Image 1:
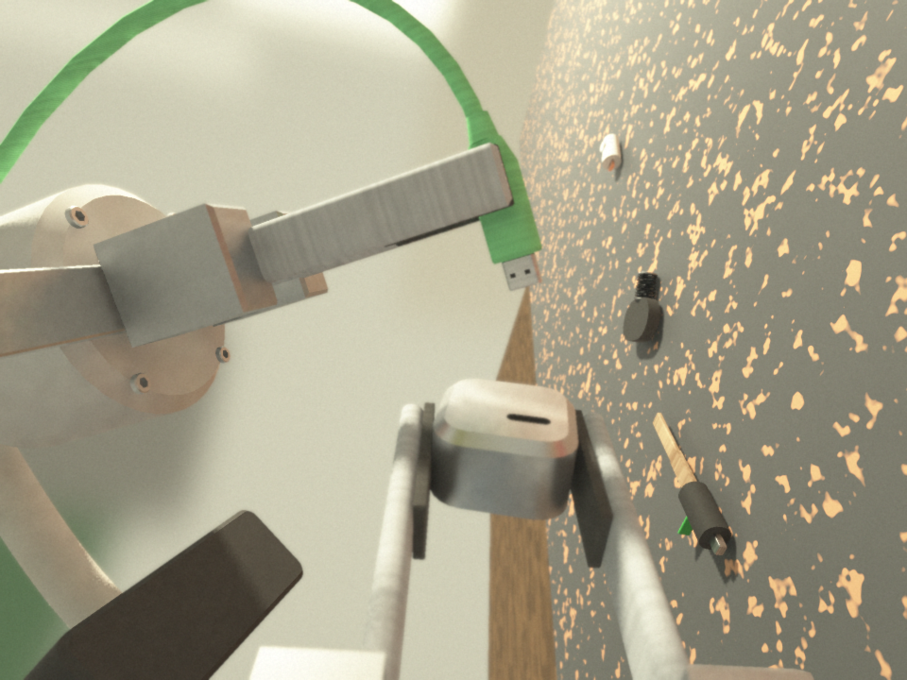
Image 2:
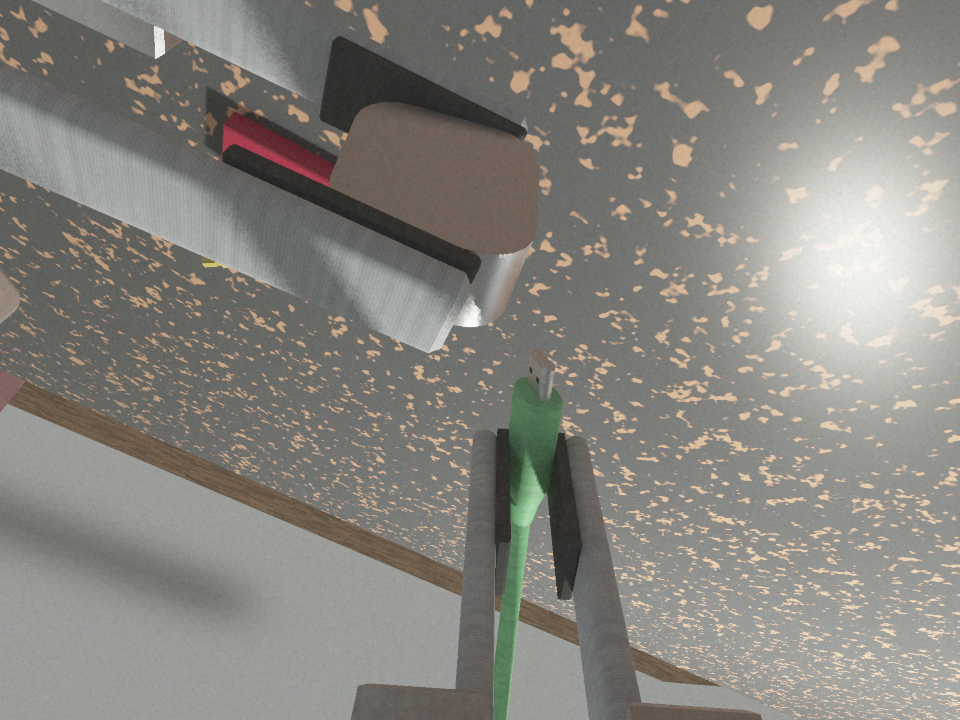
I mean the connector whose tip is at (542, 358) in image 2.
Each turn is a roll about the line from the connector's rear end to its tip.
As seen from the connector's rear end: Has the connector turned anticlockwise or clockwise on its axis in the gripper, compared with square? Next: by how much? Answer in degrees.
18° clockwise
